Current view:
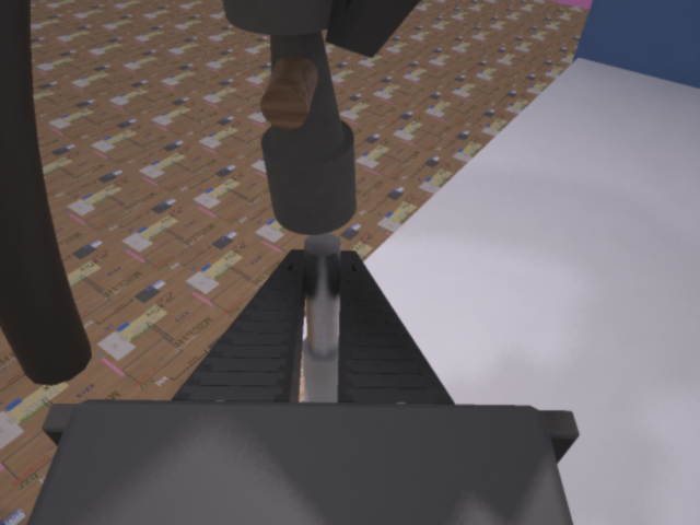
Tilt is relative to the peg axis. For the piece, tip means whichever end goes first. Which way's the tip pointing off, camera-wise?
Away from the camera.
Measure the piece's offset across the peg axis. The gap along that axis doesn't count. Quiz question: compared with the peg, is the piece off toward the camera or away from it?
Away from it
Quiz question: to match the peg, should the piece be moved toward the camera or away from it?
Toward it
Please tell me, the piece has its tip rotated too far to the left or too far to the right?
Too far to the right.
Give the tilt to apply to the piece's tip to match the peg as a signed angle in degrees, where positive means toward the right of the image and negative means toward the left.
-4°
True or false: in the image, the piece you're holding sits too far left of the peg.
True
